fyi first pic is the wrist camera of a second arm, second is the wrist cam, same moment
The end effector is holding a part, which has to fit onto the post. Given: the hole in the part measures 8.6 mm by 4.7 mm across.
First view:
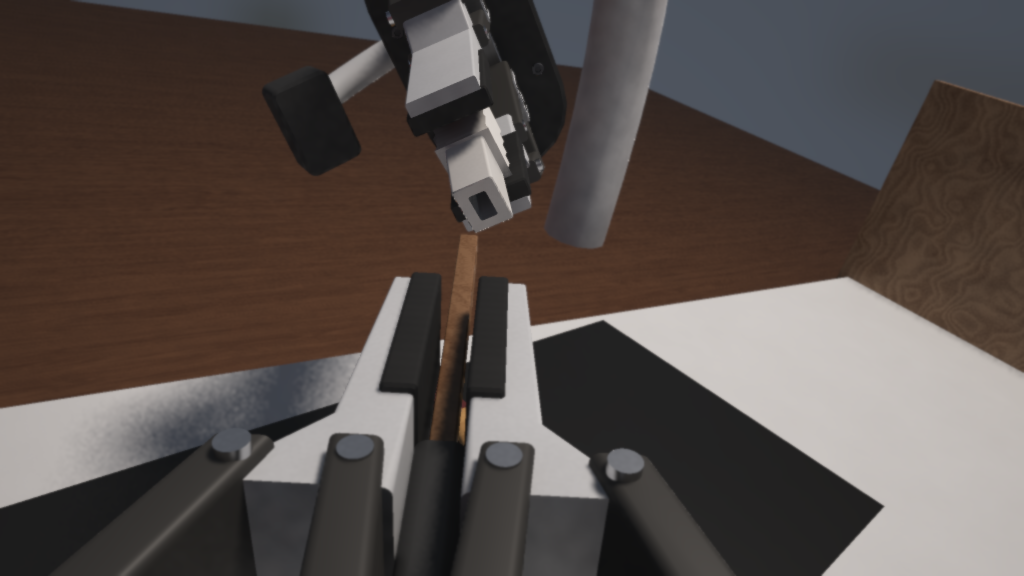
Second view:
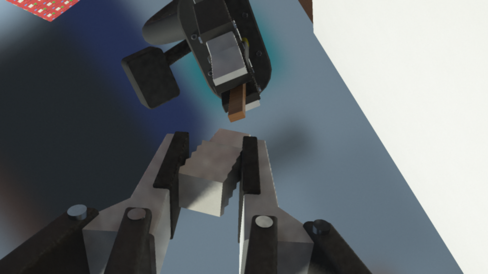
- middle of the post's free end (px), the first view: (468, 249)
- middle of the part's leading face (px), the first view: (483, 206)
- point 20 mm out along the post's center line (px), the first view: (473, 209)
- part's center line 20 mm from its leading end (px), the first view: (473, 159)
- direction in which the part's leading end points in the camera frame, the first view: [0.15, 0.70, -0.69]
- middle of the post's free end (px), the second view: (236, 116)
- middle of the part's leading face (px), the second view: (233, 141)
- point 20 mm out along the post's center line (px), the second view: (235, 137)
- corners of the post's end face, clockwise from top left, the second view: (227, 115), (242, 110), (245, 117), (230, 122)
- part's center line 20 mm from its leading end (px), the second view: (220, 162)
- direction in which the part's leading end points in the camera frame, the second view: [0.25, -0.41, 0.88]
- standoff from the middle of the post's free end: 18.6 mm
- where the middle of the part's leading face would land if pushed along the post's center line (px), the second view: (234, 121)
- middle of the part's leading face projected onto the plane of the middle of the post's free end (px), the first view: (479, 243)
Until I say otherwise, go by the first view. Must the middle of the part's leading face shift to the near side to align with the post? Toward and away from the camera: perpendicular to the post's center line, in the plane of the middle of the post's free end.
no
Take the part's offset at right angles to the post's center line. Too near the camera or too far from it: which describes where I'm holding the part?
Too near the camera.
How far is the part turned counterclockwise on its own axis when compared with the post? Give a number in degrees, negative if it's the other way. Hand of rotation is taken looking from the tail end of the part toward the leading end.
-26
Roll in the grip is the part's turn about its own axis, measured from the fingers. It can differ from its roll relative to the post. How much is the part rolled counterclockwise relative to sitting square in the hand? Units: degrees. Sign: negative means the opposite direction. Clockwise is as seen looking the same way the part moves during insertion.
-1
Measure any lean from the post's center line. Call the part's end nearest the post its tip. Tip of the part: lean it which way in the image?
Left
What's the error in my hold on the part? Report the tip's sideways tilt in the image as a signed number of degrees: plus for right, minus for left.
11°
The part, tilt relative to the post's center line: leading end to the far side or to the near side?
far side
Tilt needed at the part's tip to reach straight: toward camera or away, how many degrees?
Toward, 10°
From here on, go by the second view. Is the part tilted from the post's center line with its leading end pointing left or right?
right
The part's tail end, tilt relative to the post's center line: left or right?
left
